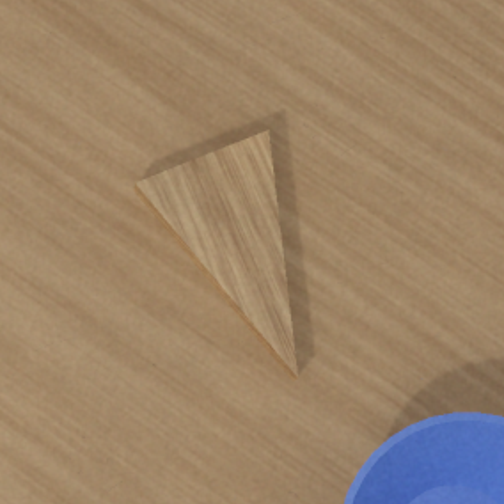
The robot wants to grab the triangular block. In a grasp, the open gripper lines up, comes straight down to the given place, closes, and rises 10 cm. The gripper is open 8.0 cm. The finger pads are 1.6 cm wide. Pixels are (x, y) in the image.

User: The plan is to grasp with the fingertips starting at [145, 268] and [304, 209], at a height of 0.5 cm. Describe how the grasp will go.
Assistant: It's held firmly, and lifts cleanly.
